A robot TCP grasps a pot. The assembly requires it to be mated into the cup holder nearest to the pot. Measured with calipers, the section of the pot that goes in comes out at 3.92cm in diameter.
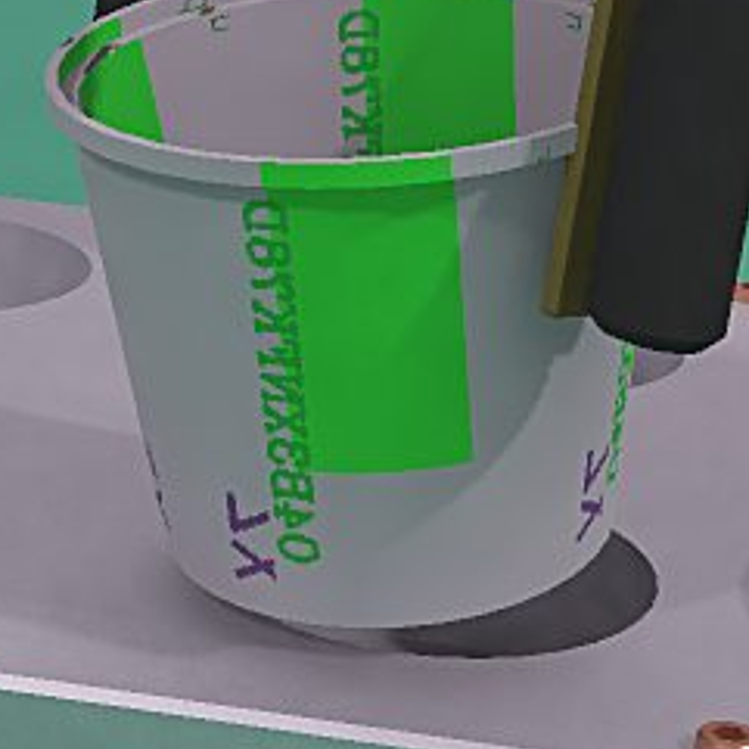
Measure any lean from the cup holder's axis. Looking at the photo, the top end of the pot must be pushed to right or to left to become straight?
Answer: right

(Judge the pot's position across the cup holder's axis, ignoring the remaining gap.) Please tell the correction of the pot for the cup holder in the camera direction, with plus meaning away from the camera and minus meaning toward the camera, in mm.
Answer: +3.9 mm

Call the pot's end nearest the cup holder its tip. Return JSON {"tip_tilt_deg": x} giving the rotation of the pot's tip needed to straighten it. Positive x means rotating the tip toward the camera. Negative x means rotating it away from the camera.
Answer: {"tip_tilt_deg": 7}

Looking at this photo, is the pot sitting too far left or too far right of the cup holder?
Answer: It's sitting too far left.

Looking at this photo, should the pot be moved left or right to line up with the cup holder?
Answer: It should be moved right.

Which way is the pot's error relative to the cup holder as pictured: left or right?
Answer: Left
